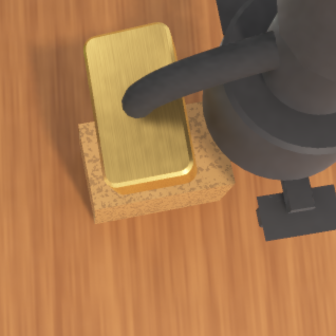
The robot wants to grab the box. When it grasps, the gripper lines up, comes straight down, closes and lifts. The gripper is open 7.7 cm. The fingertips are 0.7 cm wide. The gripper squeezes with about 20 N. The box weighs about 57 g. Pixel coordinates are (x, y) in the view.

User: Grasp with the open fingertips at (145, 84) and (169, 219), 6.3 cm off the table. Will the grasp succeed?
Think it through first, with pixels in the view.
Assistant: Way in: clear.
Between the pads: nothing. They close 0.5 cm short of it.
Answer: No.
